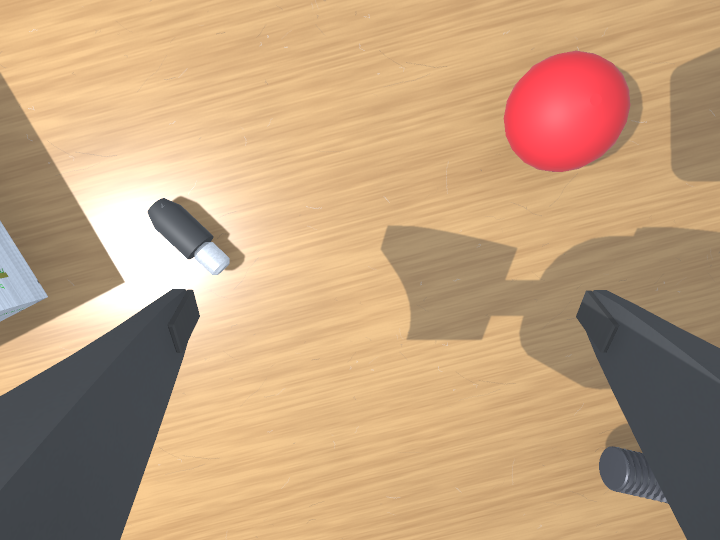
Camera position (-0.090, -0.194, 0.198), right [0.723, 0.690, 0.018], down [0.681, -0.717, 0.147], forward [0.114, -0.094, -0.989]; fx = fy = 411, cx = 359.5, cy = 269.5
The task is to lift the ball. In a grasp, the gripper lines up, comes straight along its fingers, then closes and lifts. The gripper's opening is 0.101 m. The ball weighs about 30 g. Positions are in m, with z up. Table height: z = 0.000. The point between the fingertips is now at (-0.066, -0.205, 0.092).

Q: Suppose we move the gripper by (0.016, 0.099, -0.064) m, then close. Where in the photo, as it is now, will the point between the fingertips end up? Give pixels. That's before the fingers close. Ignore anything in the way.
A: (576, 116)

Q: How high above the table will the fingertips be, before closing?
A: 0.028 m

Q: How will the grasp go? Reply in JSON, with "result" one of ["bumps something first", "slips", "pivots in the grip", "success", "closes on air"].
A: {"result": "success"}

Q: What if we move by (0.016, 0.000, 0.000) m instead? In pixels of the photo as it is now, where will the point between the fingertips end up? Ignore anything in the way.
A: (431, 342)

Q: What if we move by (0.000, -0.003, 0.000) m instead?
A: (381, 311)

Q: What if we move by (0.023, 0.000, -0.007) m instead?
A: (445, 351)

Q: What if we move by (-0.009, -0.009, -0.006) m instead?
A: (341, 297)

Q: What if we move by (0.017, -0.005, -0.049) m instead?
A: (402, 313)

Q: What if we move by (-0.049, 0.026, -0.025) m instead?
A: (327, 114)

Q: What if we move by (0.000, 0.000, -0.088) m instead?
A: (373, 261)

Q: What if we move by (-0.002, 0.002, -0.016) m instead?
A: (383, 282)
